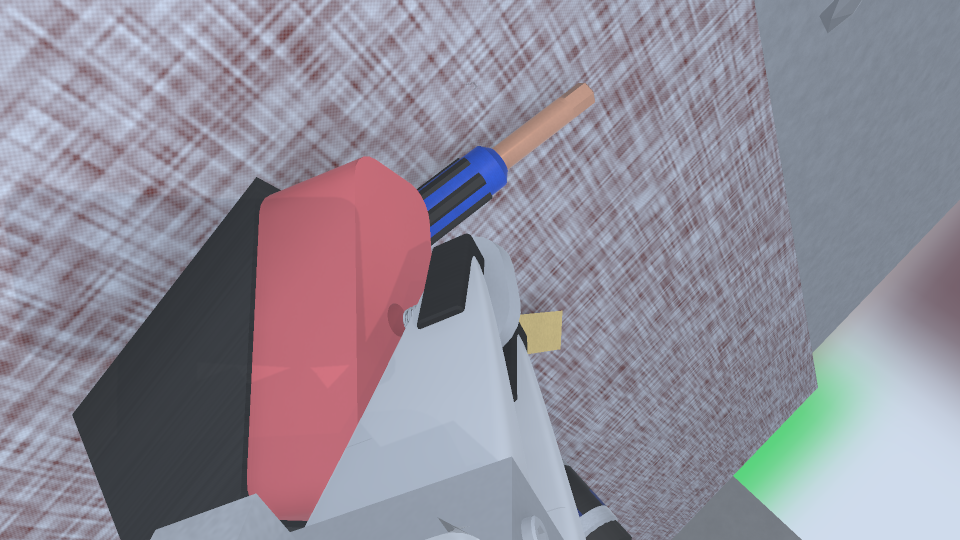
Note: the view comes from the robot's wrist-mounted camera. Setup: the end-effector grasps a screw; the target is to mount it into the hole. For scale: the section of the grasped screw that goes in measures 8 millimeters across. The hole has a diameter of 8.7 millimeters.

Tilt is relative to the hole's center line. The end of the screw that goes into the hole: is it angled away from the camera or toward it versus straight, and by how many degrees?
Away from the camera, 2°
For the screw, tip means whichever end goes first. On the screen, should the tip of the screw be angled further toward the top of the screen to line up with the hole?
Yes
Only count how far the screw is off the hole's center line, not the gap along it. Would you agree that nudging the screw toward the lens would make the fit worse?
Yes
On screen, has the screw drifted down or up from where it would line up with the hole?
Down
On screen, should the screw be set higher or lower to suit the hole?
higher
